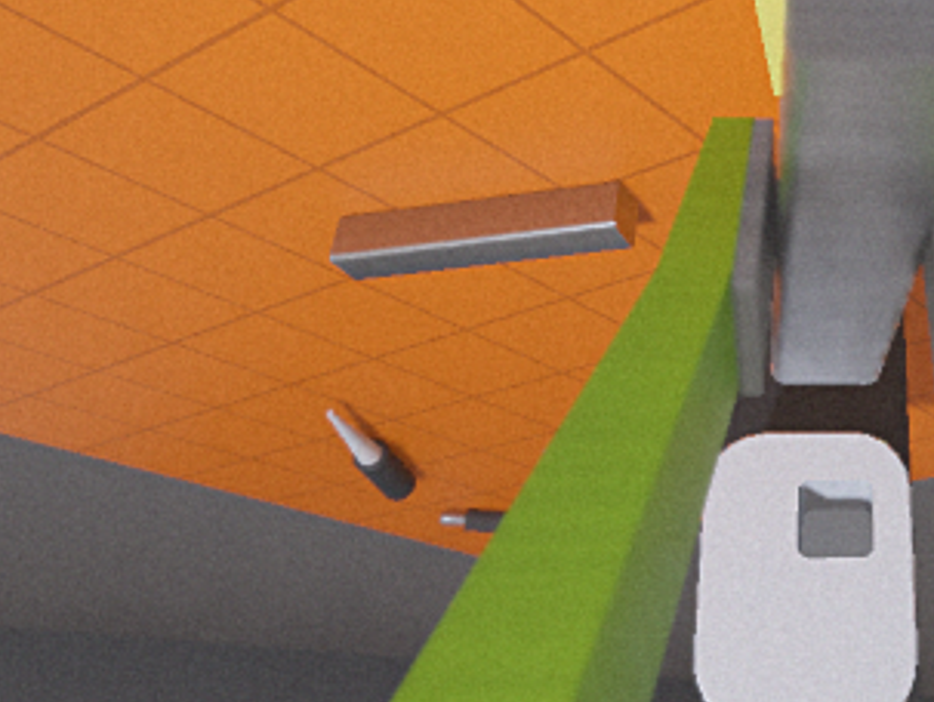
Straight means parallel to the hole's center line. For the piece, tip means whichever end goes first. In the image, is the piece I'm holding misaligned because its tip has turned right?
No
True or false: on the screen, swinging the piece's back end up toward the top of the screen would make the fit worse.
False
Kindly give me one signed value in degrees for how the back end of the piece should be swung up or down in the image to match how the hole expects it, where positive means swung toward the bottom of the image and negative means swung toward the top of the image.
-7°
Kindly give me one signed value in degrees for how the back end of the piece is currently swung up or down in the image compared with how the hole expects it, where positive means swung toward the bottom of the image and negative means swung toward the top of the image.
+7°
